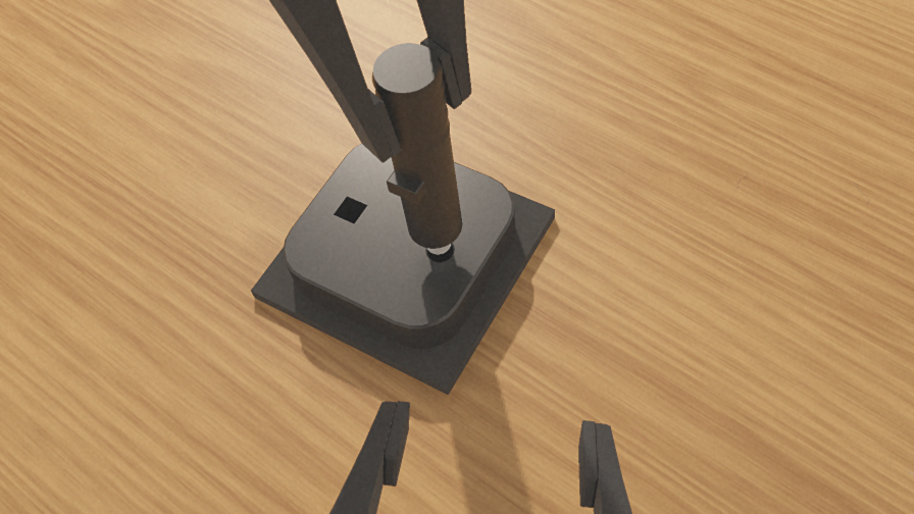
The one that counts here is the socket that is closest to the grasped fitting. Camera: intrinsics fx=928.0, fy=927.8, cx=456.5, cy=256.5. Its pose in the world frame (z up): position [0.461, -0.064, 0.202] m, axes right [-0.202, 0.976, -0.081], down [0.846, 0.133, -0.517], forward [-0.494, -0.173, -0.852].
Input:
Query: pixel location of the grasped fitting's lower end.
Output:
[438, 244]

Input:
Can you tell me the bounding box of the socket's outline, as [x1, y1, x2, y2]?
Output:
[427, 238, 453, 261]

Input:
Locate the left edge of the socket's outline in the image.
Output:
[427, 252]

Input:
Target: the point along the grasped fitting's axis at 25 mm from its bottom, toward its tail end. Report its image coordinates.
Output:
[427, 182]

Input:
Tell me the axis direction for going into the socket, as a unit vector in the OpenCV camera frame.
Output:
[0.08, 0.52, 0.85]

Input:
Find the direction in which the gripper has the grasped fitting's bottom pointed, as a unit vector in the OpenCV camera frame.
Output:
[0.08, 0.52, 0.85]

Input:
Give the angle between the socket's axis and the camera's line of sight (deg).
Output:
32

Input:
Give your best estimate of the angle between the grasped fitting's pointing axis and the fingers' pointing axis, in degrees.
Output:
5

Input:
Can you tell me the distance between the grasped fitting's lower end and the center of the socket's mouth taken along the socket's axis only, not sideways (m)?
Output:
0.001

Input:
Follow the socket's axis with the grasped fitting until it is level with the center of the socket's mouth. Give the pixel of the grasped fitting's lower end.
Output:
[439, 247]

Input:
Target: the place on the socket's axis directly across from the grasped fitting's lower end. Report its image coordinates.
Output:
[439, 246]

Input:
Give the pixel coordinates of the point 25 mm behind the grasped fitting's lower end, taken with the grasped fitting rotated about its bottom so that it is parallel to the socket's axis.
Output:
[427, 182]

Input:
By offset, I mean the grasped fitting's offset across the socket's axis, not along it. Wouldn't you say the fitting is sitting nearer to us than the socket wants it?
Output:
No

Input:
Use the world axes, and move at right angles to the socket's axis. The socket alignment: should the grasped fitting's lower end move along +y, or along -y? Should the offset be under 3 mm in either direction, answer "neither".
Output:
neither

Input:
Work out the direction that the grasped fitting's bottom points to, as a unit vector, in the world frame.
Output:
[0.00, 0.00, -1.00]

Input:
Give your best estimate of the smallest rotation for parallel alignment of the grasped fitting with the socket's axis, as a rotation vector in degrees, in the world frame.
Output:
[0, 0, 0]

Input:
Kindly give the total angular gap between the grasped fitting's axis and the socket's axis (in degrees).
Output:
0
